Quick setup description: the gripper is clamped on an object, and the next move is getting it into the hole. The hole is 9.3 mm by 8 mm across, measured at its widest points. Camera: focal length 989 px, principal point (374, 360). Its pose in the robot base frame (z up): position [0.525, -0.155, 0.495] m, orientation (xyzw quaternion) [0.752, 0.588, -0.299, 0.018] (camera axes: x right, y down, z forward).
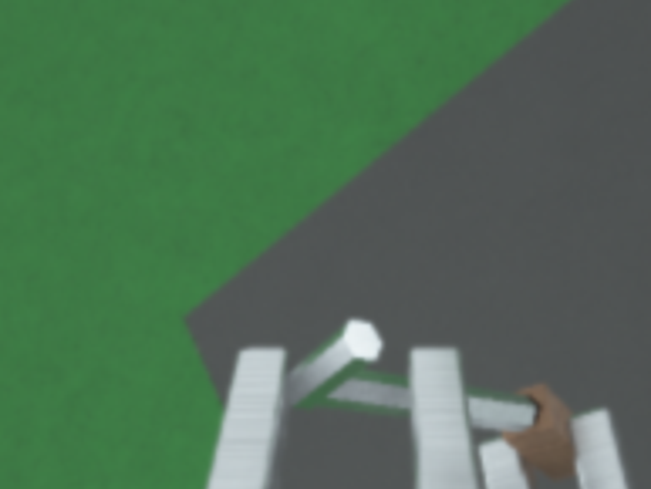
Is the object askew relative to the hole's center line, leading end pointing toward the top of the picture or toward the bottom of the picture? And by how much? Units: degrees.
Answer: 4° up
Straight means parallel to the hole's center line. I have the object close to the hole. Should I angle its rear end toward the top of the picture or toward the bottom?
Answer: Top
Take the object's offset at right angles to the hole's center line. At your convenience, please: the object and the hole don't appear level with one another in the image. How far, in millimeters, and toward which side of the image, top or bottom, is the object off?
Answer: Toward the bottom, 2 mm
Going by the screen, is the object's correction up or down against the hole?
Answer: The correction is up on the screen.
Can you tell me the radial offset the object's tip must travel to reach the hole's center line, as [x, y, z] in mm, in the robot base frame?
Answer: [-1.9, -1.0, 0.0]
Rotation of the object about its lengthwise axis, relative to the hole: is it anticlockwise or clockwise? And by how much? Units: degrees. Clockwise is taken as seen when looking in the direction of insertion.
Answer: 1° clockwise
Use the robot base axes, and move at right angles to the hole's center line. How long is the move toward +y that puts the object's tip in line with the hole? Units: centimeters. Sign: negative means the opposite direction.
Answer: -0.1
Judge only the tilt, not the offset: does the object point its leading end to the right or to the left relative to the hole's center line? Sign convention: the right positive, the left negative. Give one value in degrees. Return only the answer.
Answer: +31
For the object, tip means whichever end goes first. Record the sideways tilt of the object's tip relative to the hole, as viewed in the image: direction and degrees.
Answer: Right, 31°
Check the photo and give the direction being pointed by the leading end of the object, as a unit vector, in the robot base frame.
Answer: [0.00, 0.48, -0.87]
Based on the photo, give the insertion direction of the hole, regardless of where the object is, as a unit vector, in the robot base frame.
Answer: [0.00, -0.03, -1.00]
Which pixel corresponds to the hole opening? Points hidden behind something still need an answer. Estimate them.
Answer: (523, 411)
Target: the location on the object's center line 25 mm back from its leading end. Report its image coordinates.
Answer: (435, 401)
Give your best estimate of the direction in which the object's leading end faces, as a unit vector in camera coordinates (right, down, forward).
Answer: [0.83, 0.14, 0.53]
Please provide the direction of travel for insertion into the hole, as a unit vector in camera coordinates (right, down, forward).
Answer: [0.44, 0.33, 0.83]
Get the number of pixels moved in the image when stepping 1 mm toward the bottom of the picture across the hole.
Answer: 4.2
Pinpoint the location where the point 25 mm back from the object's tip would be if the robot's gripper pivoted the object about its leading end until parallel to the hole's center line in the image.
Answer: (486, 378)
